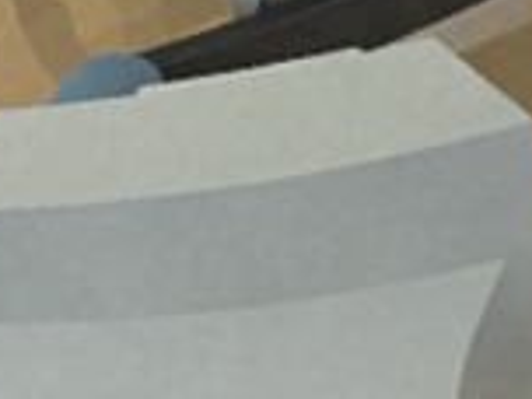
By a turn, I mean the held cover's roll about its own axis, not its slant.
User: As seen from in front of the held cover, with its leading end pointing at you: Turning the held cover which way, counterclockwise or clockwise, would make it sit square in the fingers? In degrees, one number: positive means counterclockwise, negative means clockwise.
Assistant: 9
